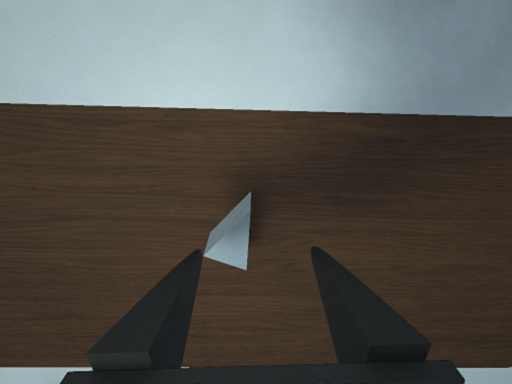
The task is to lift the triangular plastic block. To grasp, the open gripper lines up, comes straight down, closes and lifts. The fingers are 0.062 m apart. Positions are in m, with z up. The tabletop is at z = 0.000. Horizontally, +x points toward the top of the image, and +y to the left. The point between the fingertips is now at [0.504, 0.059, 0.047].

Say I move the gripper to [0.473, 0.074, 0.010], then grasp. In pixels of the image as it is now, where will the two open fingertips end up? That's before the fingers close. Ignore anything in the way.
[196, 257] and [277, 254]

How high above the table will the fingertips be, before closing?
0.010 m

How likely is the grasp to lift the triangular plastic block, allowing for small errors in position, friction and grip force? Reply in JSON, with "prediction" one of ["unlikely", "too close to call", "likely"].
{"prediction": "too close to call"}

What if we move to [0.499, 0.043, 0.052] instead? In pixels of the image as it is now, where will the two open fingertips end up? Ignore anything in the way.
[231, 267] and [341, 264]
